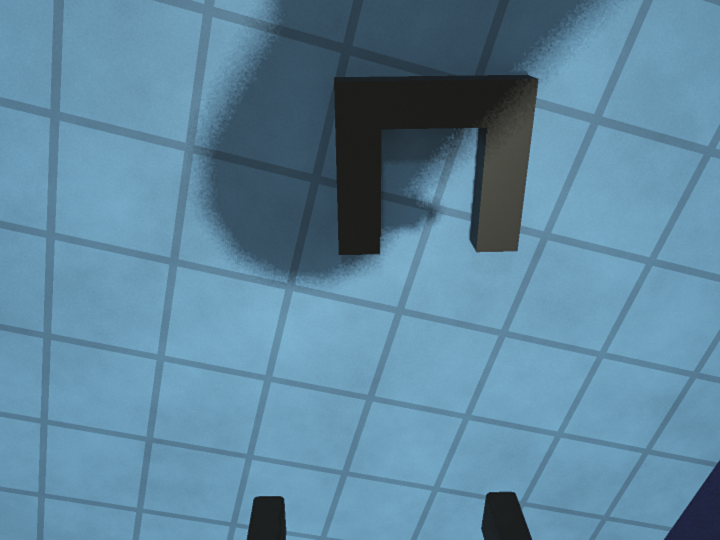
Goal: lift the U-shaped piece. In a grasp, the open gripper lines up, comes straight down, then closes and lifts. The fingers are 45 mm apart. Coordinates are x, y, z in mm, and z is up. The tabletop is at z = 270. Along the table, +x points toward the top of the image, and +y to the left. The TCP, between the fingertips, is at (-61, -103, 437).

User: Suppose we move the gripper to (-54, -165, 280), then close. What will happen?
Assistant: It's held firmly, and lifts cleanly.

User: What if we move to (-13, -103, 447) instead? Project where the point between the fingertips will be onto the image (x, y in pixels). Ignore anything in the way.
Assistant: (394, 362)

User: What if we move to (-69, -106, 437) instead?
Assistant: (398, 534)

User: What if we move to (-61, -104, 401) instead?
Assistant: (378, 406)

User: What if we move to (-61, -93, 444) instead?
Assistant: (340, 536)

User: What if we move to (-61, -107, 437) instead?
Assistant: (402, 509)

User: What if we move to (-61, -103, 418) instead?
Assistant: (379, 448)

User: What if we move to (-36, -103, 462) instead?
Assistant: (397, 522)
